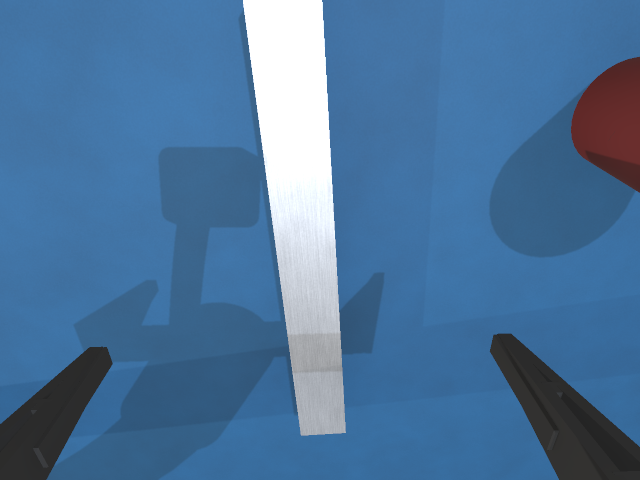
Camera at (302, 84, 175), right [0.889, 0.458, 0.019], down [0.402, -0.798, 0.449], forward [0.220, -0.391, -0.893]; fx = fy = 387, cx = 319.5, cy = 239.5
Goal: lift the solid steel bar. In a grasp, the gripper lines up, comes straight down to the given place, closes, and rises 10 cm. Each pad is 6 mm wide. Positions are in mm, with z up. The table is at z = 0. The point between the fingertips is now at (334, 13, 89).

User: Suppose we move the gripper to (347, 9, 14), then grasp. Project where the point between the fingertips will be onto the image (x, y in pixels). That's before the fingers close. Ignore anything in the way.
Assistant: (326, 250)

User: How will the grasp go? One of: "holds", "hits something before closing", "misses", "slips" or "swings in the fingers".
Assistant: holds

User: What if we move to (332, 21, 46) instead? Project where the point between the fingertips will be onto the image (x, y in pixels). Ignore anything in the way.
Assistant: (308, 250)

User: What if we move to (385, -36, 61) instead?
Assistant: (360, 421)

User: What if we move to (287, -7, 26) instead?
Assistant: (184, 238)

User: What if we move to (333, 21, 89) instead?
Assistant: (309, 327)
